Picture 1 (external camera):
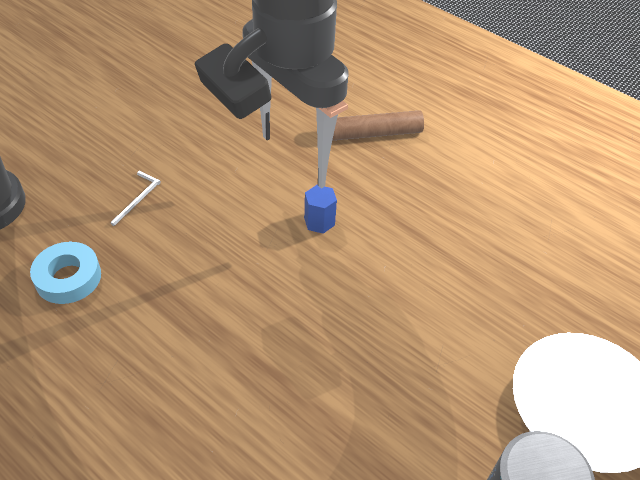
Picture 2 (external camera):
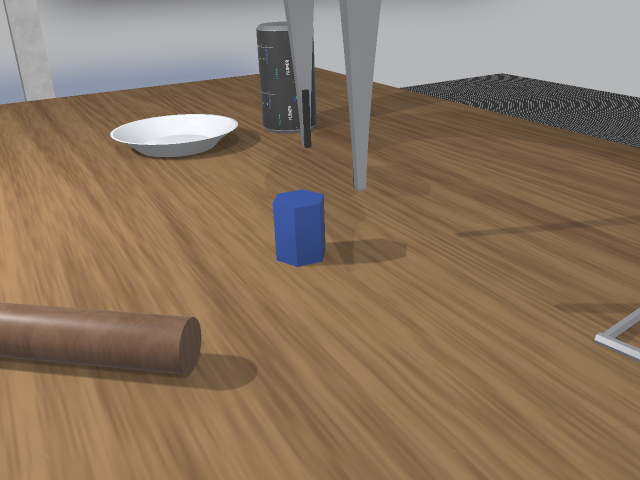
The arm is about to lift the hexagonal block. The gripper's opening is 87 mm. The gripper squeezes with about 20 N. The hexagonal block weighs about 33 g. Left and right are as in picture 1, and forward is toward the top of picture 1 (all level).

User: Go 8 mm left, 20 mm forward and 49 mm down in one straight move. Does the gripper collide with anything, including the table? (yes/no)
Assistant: yes
